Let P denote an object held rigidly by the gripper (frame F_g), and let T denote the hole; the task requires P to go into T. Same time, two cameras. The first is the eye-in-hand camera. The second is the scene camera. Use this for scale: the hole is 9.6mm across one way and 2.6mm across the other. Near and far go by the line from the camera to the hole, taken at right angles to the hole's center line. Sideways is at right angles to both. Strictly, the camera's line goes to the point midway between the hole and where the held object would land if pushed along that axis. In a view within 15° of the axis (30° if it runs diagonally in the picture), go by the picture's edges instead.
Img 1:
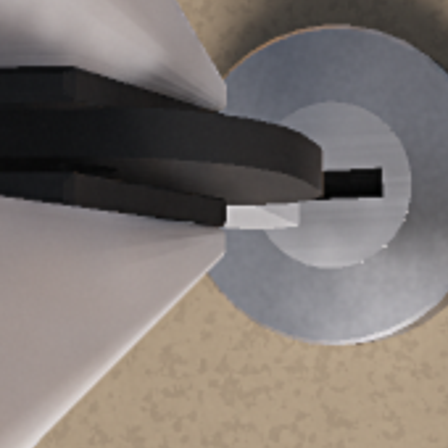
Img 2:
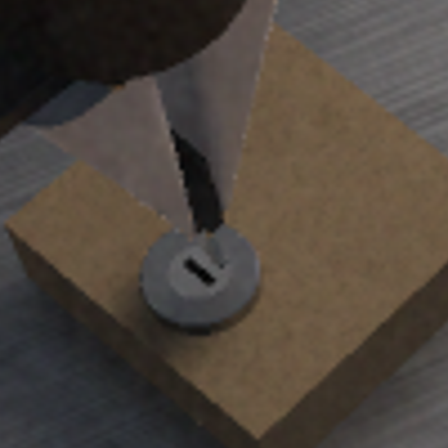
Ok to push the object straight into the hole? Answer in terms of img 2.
No. Swing the object's tail end 5 degrees right and 3 degrees to the near side, pivoting on its tip. Roll it 3 degrees counterclockwise, as seen from its tail end. Move the object 5.0 mm left and 2.8 mm to the far side. Then slide it straight in.
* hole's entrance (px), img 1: (330, 185)
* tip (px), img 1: (256, 218)
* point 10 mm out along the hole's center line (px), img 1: (295, 176)
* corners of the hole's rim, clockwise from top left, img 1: (279, 173), (382, 167), (383, 197), (280, 202)
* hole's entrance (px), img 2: (199, 272)
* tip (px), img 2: (218, 262)
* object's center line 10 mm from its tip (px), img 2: (207, 240)
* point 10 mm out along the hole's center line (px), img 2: (192, 251)
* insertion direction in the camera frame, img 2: [-0.02, 0.43, 0.90]
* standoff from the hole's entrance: 6.3 mm
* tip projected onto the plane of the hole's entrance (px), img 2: (222, 275)
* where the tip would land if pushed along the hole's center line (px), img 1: (280, 221)
